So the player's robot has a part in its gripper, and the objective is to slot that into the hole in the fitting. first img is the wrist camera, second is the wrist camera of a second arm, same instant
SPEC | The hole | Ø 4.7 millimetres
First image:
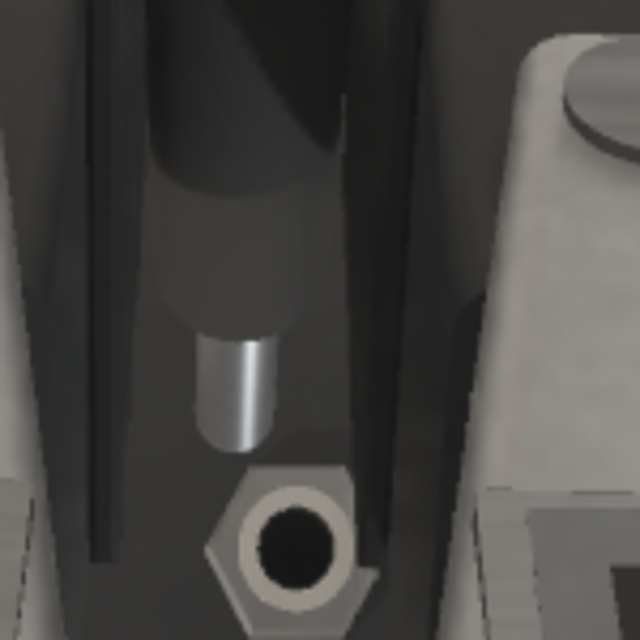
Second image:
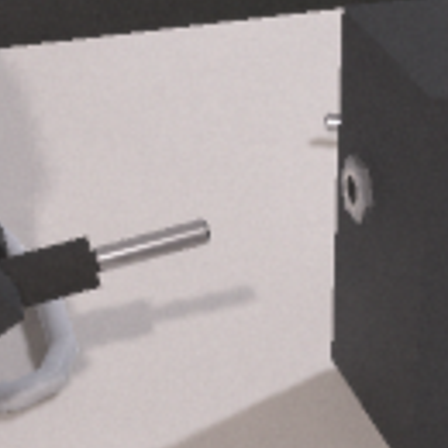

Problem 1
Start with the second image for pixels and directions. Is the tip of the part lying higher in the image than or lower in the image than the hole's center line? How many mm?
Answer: 3.1 mm lower
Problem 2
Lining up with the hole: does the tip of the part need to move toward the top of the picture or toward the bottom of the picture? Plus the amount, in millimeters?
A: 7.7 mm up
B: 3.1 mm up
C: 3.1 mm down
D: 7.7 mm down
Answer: B
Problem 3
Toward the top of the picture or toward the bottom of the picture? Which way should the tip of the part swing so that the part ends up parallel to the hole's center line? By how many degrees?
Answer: 7.3° down
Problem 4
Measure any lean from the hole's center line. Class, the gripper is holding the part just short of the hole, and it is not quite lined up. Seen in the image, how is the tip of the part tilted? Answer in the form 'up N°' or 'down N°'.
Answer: up 7.3°
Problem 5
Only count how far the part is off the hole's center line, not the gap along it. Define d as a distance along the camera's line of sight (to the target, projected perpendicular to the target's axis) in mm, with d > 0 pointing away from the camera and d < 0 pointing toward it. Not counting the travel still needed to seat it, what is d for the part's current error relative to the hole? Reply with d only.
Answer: -0.8
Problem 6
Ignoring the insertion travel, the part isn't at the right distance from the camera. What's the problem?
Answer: It's too close to the camera.
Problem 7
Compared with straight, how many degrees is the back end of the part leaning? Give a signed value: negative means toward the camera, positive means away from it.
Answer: +8.8°
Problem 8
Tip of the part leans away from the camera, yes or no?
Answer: No
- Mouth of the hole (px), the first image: [296, 548]
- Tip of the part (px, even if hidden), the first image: [234, 418]
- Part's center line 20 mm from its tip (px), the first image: [240, 236]
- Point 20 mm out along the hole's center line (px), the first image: [280, 481]
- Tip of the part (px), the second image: [208, 230]
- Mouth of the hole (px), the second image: [351, 190]
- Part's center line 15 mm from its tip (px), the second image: [113, 256]
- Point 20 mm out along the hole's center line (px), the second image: [229, 206]
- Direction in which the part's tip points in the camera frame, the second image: [0.95, -0.27, 0.13]
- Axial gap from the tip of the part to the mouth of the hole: 24.0 mm
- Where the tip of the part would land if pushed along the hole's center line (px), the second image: [356, 209]
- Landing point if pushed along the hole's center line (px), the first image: [259, 506]
